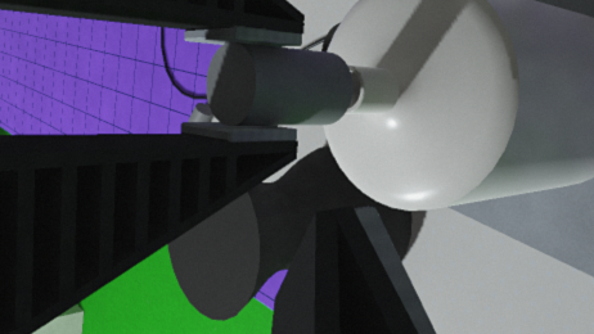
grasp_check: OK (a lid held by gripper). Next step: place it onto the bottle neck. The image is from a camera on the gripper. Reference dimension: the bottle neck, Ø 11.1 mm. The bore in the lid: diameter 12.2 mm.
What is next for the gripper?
It's lined up and straight, so slide it straight on.
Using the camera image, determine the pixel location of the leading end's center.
(326, 88)
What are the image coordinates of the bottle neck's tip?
(345, 89)
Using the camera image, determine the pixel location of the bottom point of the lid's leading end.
(324, 124)
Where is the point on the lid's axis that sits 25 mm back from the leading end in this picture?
(236, 84)
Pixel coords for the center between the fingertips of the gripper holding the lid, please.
(273, 86)
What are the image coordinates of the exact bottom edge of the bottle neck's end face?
(344, 113)
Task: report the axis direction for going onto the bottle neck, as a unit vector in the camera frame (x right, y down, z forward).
[0.76, -0.01, 0.65]
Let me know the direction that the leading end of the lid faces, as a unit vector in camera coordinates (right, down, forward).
[0.76, -0.01, 0.65]
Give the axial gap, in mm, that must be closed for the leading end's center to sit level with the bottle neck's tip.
6.0 mm
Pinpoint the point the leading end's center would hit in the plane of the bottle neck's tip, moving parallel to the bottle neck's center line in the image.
(344, 89)
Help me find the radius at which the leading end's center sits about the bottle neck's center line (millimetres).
0.2 mm
